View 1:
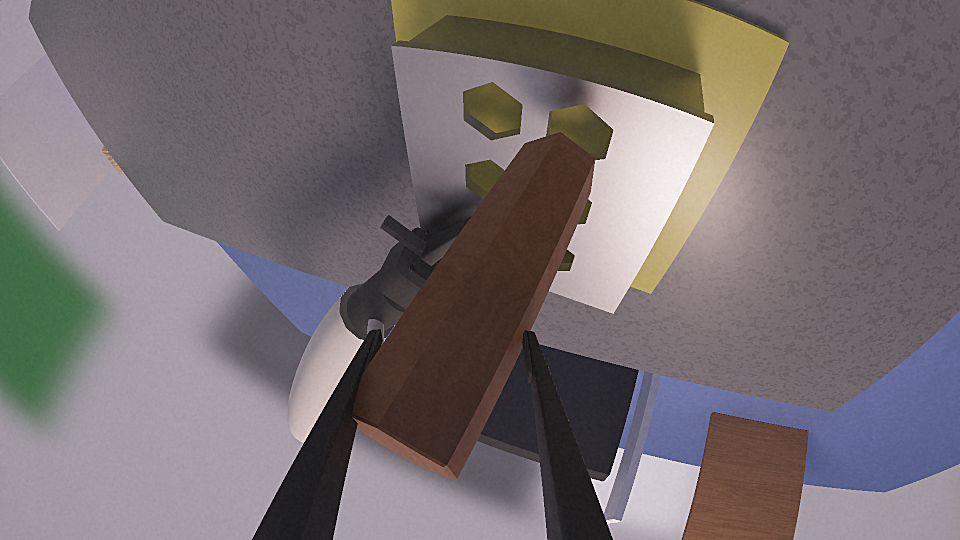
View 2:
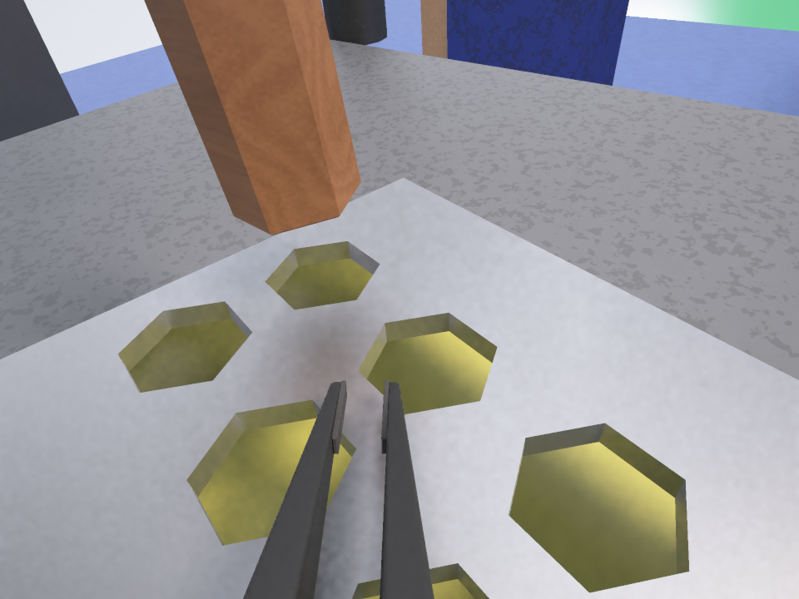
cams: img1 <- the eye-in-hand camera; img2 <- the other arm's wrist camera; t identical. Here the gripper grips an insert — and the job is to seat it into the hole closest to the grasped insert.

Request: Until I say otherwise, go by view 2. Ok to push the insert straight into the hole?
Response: Not yet. Swing the insert's back end 4 degrees right and 3 degrees closer to the camera, pivoting on its leading end. Twist it 7 degrees clockwise, as seen from its back end. Shift the insert 2 mm right and 2 mm farther from the camera. Then push it straight in.
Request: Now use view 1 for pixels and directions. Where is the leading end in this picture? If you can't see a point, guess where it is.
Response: (558, 166)
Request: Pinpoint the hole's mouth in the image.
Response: (578, 135)
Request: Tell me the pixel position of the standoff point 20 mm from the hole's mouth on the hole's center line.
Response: (569, 158)
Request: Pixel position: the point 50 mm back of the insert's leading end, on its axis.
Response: (517, 240)
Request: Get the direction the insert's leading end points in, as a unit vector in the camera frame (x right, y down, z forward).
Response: [0.43, -0.71, 0.56]
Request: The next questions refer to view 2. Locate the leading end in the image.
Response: (299, 201)
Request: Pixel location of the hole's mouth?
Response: (323, 272)
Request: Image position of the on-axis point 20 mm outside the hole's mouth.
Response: (311, 219)
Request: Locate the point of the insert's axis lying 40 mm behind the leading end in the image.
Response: (251, 49)
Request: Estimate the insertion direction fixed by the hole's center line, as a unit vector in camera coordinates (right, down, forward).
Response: [0.07, 0.75, 0.66]
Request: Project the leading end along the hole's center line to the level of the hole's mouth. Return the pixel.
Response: (316, 277)
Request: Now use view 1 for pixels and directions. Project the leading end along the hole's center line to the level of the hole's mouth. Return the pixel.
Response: (572, 134)
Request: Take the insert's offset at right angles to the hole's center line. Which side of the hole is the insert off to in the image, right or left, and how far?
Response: Left, 3 mm
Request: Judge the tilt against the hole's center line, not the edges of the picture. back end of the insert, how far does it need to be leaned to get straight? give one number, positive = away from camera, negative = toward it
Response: +4°
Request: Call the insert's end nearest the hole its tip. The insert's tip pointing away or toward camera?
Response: away
